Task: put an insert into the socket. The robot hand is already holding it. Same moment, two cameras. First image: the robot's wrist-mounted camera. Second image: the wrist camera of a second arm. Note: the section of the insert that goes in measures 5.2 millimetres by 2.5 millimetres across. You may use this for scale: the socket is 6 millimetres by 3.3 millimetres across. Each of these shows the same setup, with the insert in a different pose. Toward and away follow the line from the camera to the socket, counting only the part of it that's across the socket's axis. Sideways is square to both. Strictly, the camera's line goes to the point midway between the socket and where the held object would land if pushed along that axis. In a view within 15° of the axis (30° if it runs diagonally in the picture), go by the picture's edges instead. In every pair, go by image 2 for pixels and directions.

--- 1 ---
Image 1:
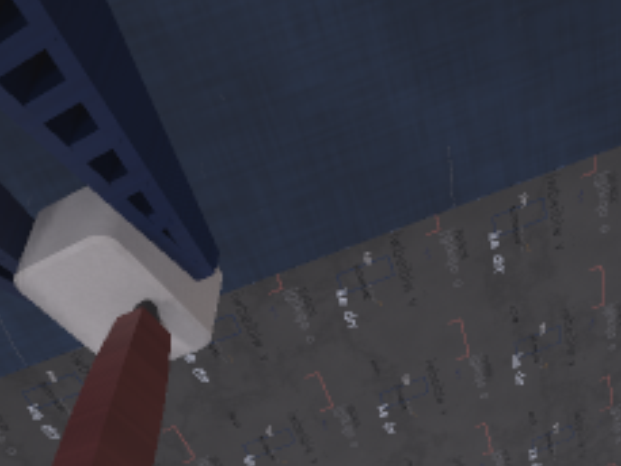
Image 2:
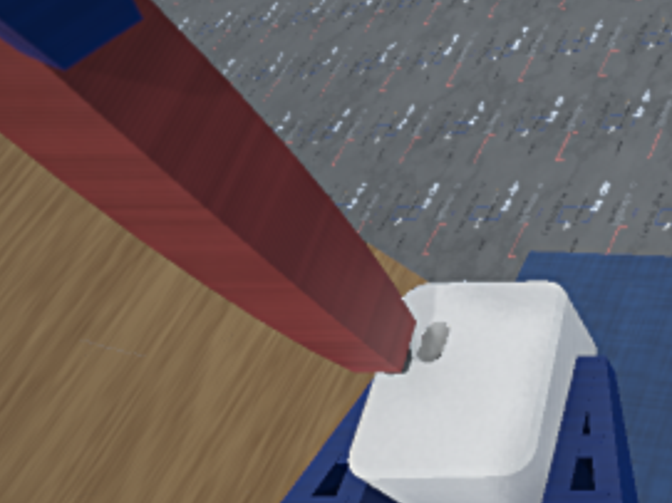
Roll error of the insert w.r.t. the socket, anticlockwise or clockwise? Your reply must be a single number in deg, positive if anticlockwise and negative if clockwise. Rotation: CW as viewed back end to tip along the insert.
-1

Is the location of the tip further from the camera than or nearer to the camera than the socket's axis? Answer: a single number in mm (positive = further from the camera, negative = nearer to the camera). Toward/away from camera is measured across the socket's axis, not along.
0

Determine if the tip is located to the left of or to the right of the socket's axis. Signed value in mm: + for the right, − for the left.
-4
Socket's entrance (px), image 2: [433, 341]
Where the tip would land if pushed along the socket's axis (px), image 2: [406, 364]

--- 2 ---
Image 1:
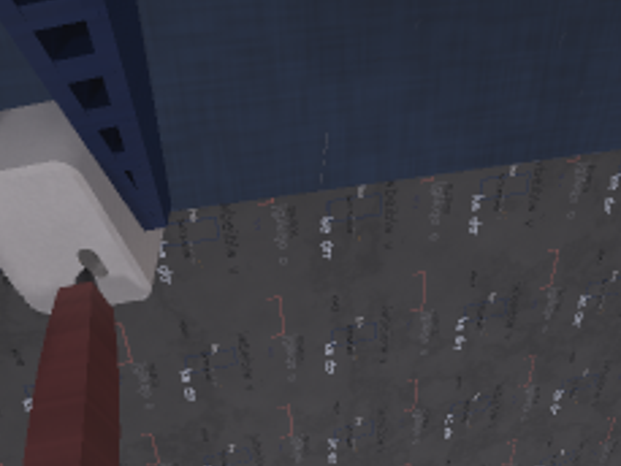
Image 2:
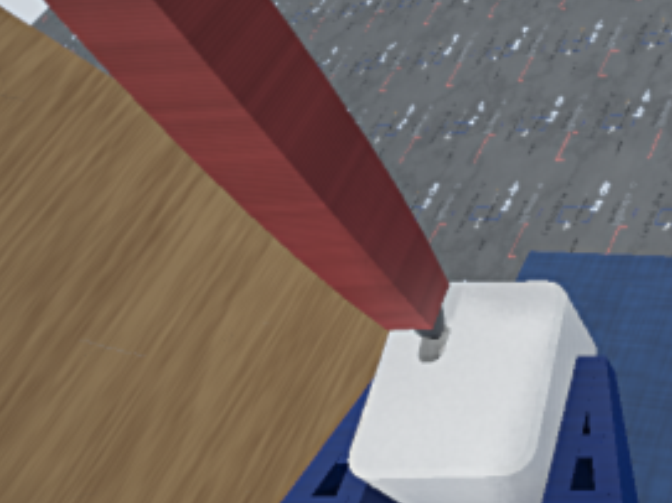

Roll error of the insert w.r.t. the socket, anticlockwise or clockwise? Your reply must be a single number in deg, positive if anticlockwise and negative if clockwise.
-1

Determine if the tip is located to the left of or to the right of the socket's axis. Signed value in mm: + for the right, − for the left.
+1
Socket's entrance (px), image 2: [433, 341]
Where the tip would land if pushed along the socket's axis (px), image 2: [442, 335]

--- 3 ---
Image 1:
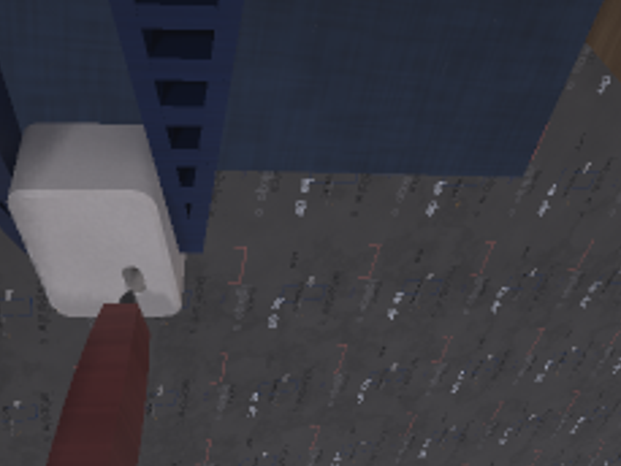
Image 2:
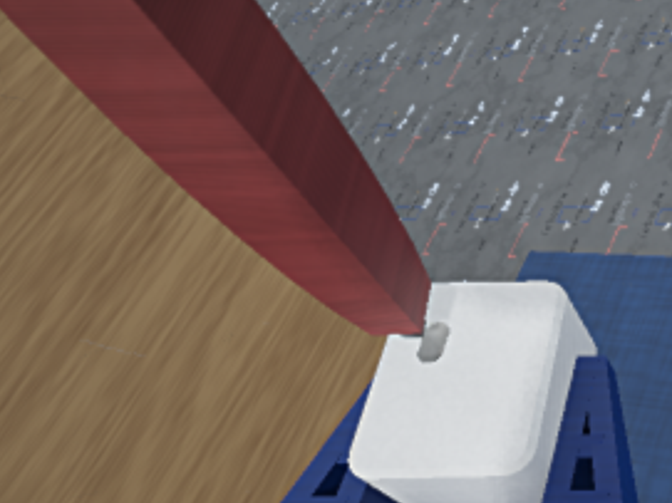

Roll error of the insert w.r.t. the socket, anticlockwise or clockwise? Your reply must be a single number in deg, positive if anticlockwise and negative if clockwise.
+4

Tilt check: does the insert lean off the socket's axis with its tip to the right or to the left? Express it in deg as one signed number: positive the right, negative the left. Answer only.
-1

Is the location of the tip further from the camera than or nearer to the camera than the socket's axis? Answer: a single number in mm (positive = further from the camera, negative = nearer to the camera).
0

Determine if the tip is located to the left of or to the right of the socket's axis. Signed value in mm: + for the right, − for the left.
0
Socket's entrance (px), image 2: [433, 341]
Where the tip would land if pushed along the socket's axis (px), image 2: [433, 343]

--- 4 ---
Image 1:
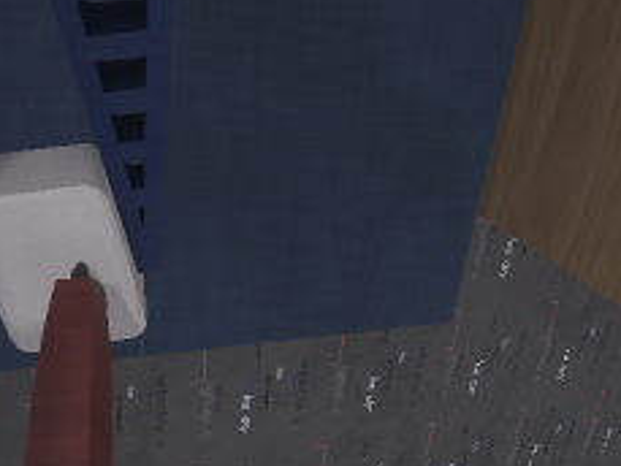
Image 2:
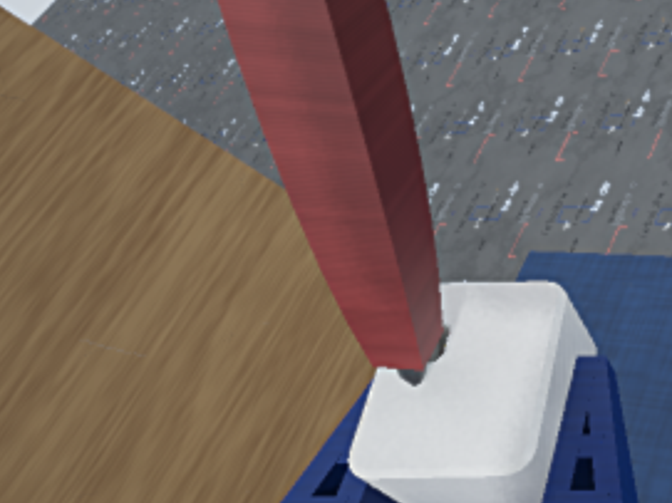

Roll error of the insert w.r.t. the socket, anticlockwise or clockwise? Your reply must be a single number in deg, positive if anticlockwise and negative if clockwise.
+1

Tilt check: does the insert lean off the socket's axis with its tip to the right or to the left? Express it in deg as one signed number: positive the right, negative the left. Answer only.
-19

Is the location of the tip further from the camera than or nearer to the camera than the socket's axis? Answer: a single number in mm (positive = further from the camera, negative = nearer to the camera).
-4

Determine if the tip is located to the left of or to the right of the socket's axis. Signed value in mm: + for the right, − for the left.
-4
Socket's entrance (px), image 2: [433, 341]
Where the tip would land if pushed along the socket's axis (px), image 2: [422, 382]

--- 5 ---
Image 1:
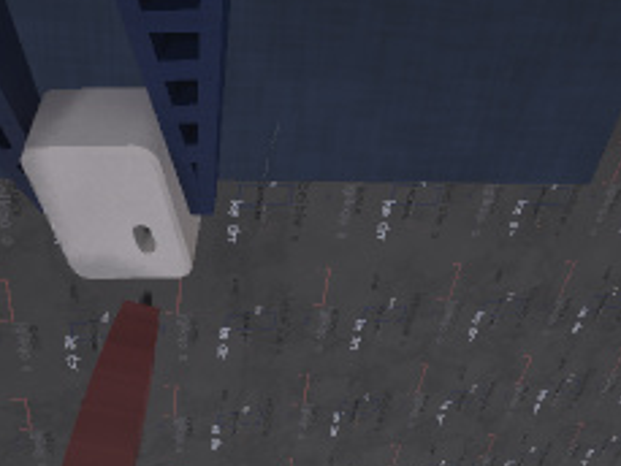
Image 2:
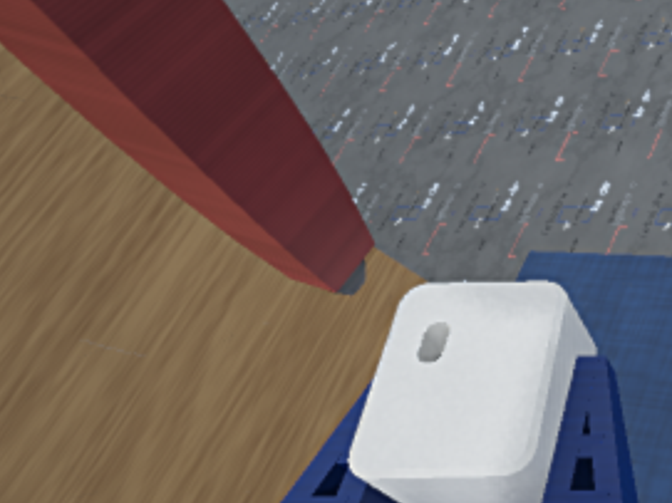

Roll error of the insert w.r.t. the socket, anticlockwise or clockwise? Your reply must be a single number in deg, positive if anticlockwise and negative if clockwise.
-18

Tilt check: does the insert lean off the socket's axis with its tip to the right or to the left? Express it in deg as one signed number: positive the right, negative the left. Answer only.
-2

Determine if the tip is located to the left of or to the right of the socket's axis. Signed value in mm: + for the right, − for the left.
-2
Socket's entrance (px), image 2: [433, 341]
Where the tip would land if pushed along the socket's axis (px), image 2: [412, 343]

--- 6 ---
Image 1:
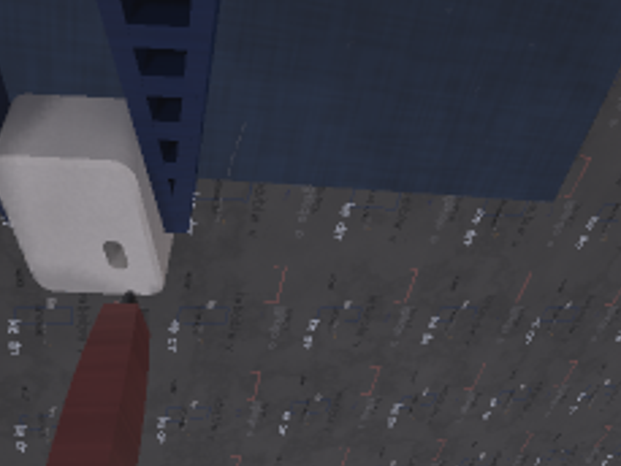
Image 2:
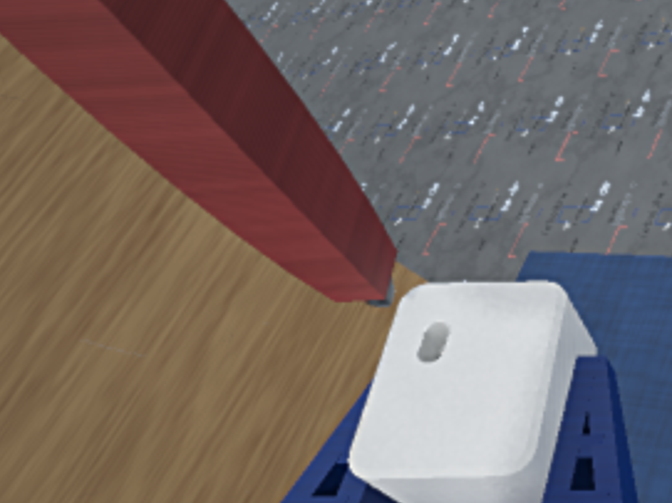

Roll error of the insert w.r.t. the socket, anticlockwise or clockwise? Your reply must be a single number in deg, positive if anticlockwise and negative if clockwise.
+4

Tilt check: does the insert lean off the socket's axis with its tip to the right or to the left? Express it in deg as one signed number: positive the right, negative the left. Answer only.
0

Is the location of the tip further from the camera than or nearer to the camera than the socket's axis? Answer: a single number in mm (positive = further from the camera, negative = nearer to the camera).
+4

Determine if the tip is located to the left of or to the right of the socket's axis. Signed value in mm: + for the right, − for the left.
0
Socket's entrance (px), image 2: [433, 341]
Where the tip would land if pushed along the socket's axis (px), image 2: [413, 325]
